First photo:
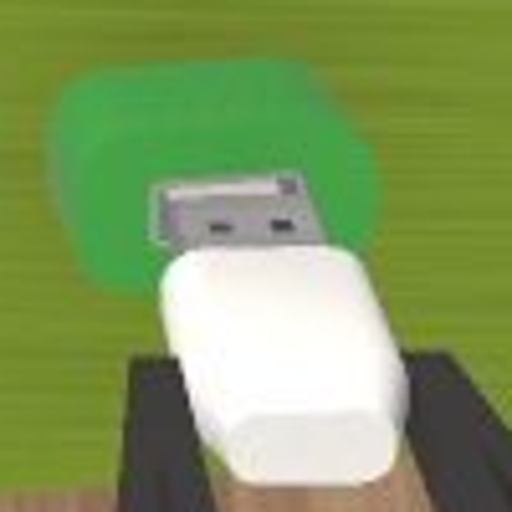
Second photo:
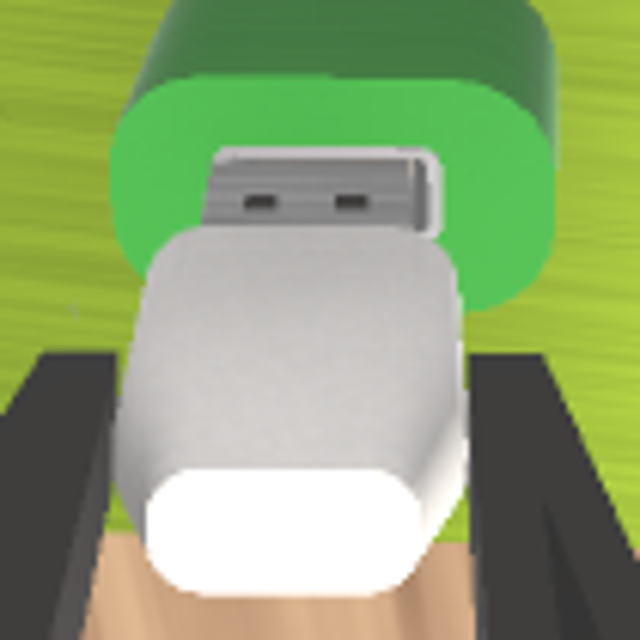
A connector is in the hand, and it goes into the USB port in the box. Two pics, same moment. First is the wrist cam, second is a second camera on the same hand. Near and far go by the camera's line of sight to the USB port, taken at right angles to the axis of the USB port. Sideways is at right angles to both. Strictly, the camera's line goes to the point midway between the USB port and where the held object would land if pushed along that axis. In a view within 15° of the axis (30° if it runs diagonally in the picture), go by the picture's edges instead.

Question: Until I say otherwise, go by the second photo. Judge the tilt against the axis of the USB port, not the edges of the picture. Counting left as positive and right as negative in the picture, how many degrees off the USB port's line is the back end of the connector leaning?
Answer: -4°
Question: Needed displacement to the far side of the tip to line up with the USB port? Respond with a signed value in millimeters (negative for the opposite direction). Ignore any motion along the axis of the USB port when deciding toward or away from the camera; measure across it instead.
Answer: 0
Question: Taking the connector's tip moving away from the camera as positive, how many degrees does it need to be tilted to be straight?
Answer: -5°
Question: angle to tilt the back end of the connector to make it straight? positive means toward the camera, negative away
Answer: -5°
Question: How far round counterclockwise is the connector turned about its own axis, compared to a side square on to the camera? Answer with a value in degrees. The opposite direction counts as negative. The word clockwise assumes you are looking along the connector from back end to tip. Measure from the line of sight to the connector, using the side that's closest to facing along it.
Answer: +4
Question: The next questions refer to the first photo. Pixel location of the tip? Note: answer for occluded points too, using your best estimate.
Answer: (239, 216)
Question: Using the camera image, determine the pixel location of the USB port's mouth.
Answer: (227, 209)
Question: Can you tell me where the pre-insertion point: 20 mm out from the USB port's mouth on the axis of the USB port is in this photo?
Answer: (286, 318)
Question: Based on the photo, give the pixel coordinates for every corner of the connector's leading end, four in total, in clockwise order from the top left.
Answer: (172, 194), (309, 192), (306, 237), (170, 240)
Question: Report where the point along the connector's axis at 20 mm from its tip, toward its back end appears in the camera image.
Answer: (279, 344)
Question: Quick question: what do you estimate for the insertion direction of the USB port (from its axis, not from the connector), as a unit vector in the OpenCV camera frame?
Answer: [-0.09, -0.25, 0.96]
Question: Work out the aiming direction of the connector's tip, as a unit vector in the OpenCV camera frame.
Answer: [-0.01, -0.32, 0.95]
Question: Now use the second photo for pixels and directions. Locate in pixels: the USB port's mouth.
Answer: (327, 193)
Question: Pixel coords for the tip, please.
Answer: (310, 193)
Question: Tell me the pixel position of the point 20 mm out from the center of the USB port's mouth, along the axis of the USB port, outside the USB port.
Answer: (286, 394)
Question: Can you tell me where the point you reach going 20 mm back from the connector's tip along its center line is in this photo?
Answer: (296, 370)
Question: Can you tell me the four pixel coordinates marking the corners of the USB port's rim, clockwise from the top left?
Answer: (225, 156), (427, 159), (429, 231), (228, 227)
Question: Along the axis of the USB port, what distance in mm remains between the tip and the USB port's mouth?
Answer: 1 mm
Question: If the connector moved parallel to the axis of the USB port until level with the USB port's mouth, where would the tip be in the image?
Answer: (311, 187)
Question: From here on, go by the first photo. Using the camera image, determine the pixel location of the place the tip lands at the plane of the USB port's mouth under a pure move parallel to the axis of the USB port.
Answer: (237, 212)
